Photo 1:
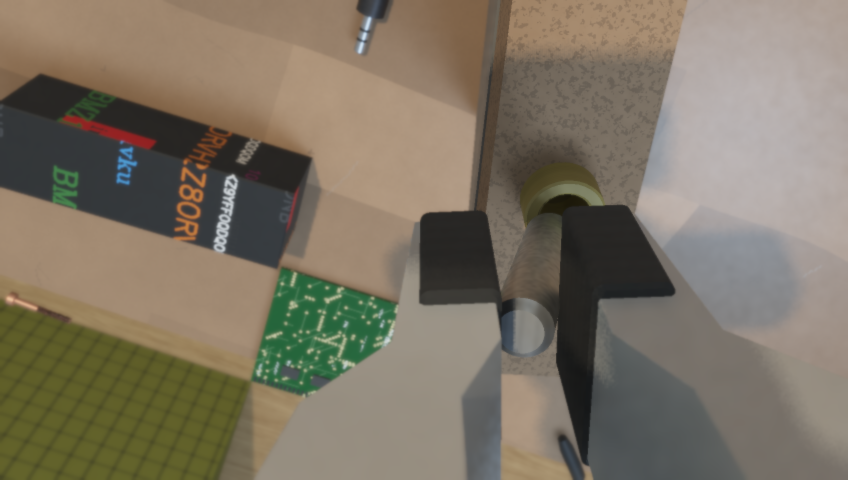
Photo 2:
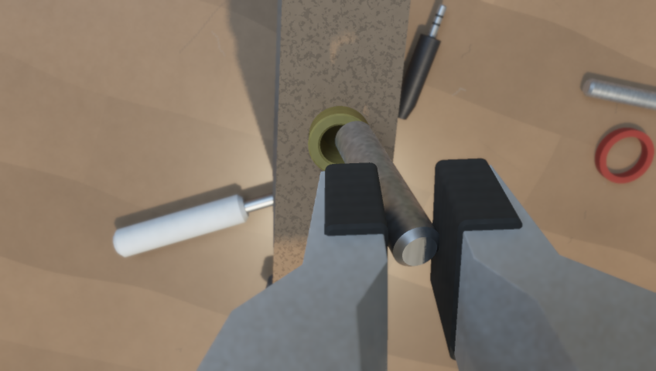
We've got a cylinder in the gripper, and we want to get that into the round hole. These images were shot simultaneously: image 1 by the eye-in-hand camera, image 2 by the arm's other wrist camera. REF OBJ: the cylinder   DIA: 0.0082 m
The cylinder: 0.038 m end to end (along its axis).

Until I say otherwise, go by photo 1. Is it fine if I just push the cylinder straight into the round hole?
No. Tilt the cylinder's rear end 9 degrees to the right and 17 degrees further from the camera, pivoting on its leading end. Move the cylinder 3.2 mm to the right and 1.6 mm nearer to the camera. Then slide it straight in.

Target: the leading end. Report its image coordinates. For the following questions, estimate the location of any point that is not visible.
[550, 234]

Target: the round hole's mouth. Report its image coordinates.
[565, 217]

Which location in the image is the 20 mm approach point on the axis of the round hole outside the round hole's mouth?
[586, 288]

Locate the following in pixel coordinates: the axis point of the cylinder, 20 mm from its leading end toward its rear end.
[536, 277]

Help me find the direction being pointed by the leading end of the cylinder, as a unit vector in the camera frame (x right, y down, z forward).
[0.25, -0.32, 0.91]

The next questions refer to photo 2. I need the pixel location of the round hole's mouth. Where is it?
[340, 145]

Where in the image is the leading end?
[352, 135]

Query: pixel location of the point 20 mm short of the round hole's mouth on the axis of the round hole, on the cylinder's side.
[342, 178]

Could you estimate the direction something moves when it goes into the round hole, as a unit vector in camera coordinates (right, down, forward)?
[0.00, -0.36, 0.93]

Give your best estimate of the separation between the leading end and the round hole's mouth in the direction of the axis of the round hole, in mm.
1.1 mm

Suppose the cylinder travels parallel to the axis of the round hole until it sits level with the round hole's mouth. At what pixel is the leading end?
[352, 134]

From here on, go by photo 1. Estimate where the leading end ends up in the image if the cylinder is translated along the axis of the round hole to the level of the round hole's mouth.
[549, 230]

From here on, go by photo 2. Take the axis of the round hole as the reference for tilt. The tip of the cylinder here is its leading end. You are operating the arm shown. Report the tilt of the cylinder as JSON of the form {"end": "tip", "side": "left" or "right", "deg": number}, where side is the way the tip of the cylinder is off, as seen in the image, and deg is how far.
{"end": "tip", "side": "left", "deg": 13}

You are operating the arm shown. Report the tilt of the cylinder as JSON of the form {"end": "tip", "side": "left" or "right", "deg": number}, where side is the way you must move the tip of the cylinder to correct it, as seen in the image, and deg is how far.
{"end": "tip", "side": "right", "deg": 13}

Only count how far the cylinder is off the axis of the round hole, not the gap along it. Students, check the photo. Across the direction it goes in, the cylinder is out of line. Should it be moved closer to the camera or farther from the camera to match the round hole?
Farther

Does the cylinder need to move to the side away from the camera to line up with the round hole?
Yes
